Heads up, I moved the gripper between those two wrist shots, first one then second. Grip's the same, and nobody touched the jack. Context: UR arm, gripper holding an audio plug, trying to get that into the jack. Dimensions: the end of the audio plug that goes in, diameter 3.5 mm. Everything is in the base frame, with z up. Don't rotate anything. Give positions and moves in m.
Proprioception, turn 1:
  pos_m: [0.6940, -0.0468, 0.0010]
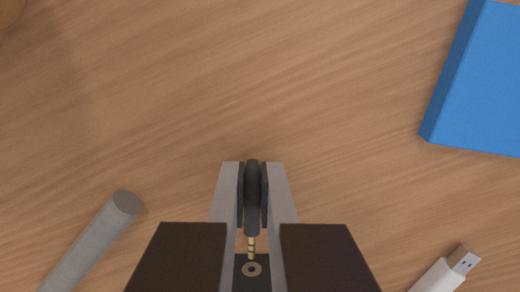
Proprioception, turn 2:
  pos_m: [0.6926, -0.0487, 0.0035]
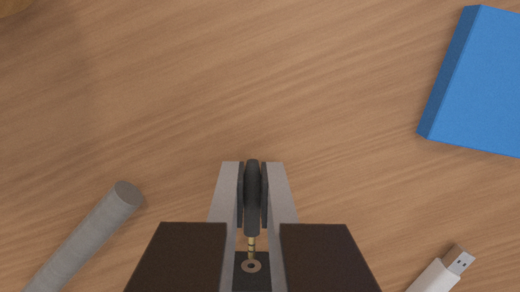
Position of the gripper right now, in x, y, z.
[0.6926, -0.0487, 0.0035]
